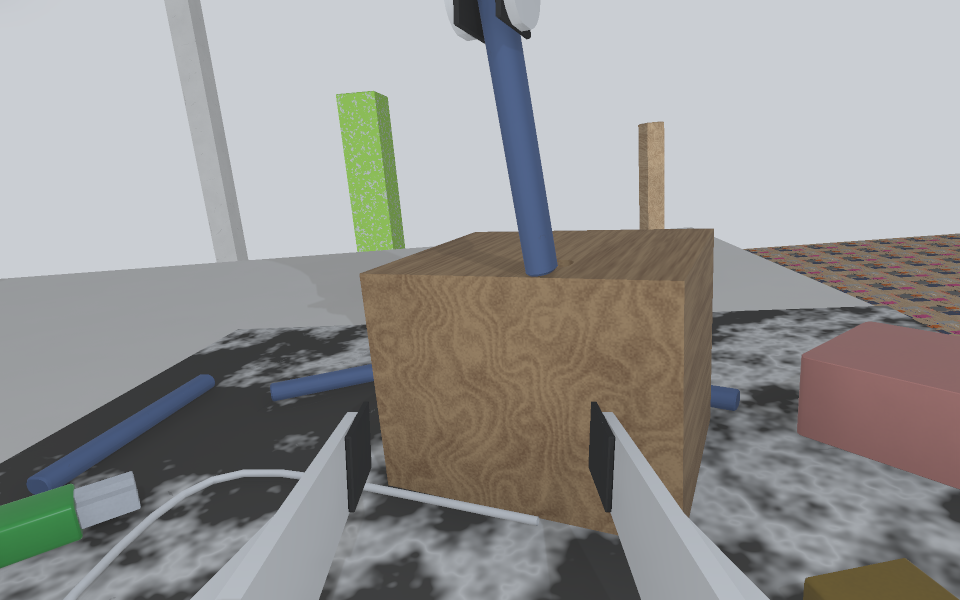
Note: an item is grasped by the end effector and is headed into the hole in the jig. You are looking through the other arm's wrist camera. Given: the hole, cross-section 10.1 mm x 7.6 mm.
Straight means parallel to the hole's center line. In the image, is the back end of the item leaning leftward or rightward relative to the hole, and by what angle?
Leftward, 6°
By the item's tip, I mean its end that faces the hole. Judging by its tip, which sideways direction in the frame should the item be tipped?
Left
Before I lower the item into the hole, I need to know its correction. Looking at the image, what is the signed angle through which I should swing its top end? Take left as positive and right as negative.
-6°
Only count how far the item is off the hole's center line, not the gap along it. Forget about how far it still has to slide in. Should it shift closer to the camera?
No
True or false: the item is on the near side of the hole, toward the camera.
True
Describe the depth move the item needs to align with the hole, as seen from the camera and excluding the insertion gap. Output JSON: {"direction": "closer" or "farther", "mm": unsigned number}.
{"direction": "farther", "mm": 11.2}
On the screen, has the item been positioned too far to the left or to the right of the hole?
It has been positioned too far to the left.
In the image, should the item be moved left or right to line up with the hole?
Right
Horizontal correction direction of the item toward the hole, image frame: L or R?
R
